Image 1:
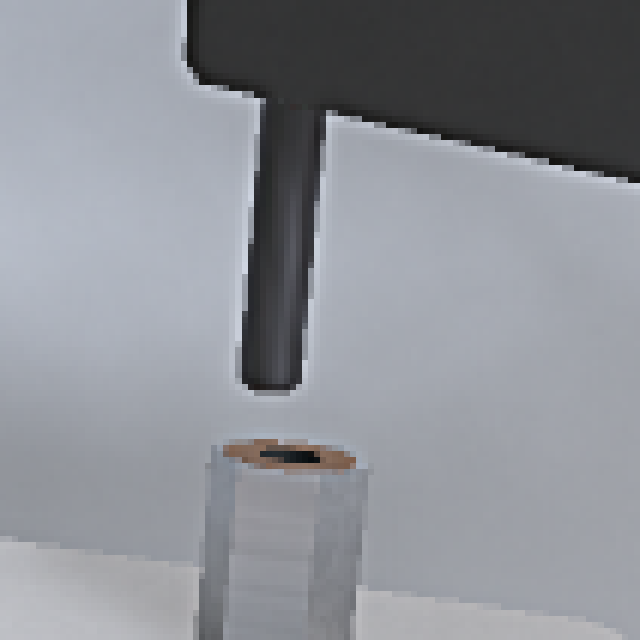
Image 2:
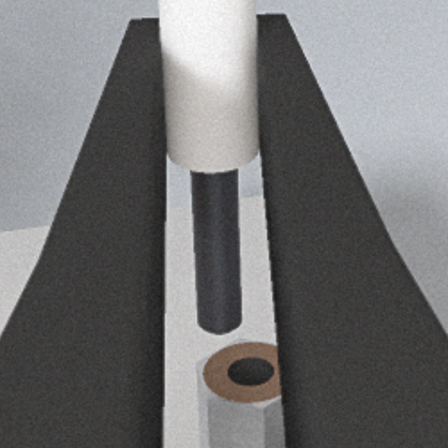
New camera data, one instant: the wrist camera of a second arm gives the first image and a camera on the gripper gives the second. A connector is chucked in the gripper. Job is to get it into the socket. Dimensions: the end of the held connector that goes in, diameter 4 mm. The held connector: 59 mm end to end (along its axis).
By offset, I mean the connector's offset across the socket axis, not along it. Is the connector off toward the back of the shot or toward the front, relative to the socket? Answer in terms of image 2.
Toward the back
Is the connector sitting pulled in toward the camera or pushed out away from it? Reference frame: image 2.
Pushed out away from the camera, 1.0 mm.
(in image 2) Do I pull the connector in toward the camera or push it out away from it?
Pull it in toward the camera, 1.0 mm.
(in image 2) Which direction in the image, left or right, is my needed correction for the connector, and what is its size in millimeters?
Right, 2.6 mm
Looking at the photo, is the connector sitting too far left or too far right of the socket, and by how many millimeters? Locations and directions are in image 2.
Too far left, 2.6 mm
